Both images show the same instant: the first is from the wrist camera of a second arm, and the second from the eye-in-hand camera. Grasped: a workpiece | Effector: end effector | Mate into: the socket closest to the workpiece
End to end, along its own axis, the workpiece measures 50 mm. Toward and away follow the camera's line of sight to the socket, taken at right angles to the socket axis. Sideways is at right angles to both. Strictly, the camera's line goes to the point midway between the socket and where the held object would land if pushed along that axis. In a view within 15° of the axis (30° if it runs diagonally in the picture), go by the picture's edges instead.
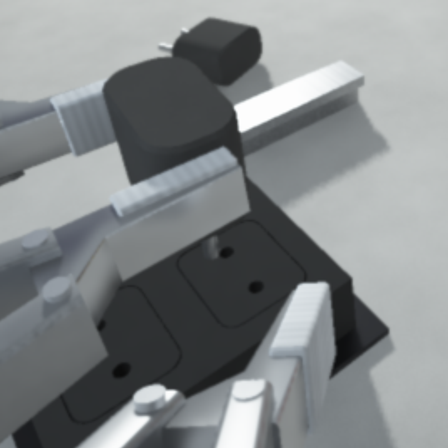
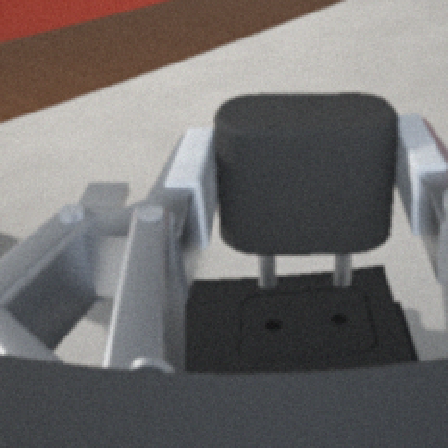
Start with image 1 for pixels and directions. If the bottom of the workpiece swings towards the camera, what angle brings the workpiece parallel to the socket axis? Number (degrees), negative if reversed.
3
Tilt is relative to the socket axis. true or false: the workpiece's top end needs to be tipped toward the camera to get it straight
false
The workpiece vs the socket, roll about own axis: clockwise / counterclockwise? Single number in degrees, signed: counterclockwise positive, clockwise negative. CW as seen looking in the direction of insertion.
-3
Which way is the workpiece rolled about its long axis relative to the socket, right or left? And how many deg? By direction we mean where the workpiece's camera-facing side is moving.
Left, 3°
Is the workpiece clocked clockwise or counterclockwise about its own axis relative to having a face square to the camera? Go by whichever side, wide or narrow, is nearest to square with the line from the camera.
Counterclockwise
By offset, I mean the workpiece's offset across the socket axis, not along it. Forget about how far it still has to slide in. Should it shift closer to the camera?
No
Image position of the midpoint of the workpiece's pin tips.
(198, 233)
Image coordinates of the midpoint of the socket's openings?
(240, 269)
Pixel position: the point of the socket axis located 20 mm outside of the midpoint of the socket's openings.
(231, 224)
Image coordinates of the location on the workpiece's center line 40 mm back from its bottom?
(174, 127)
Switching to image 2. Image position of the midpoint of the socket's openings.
(306, 322)
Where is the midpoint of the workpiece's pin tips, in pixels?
(304, 285)
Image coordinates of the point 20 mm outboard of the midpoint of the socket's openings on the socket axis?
(303, 270)
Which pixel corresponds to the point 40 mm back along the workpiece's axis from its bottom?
(306, 148)
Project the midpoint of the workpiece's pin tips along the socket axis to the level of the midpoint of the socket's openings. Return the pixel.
(308, 346)
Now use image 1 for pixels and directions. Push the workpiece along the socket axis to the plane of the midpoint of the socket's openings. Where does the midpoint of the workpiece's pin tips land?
(211, 285)
